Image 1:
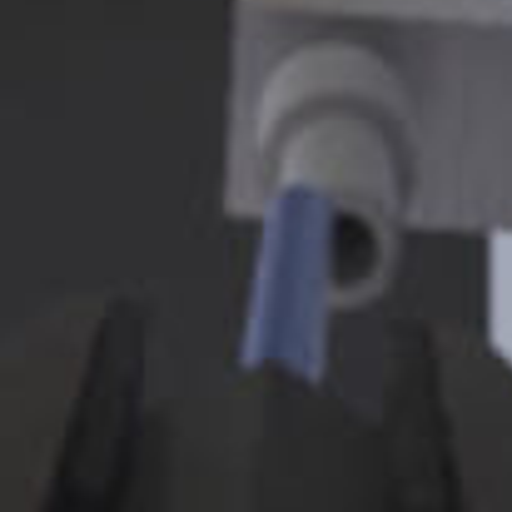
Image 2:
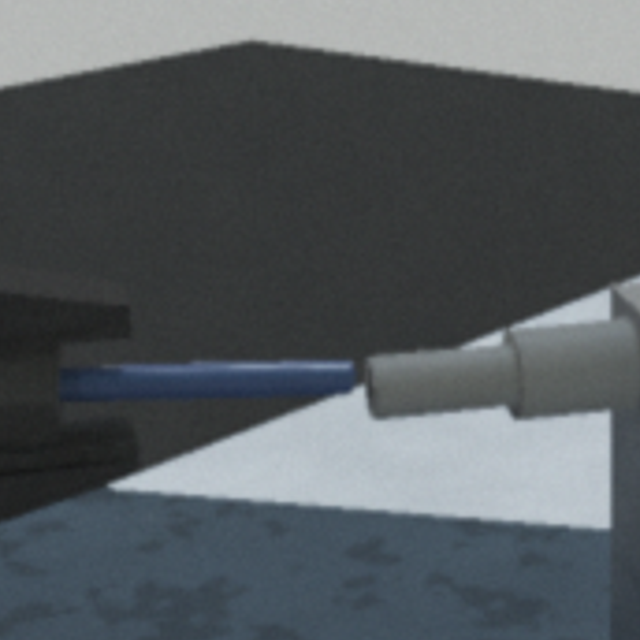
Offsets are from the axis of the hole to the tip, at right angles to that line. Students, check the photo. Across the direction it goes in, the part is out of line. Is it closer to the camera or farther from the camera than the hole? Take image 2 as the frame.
Closer
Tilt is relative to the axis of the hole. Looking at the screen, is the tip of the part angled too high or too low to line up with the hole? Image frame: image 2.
Too low
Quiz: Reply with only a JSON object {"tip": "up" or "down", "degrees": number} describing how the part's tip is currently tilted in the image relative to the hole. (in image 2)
{"tip": "down", "degrees": 4}
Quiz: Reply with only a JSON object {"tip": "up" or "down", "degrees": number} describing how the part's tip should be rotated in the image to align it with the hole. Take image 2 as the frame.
{"tip": "up", "degrees": 4}
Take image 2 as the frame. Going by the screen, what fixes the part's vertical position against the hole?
Bring it lower
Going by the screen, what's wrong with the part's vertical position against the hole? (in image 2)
It's high
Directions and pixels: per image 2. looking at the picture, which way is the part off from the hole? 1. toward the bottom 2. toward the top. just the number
2
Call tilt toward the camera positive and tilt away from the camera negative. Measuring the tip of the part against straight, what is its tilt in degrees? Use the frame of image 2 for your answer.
+5°
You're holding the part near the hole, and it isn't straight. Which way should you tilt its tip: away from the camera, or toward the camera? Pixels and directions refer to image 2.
away
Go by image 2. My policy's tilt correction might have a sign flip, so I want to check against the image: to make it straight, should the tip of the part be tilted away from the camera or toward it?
The tip should be tilted away from the camera.
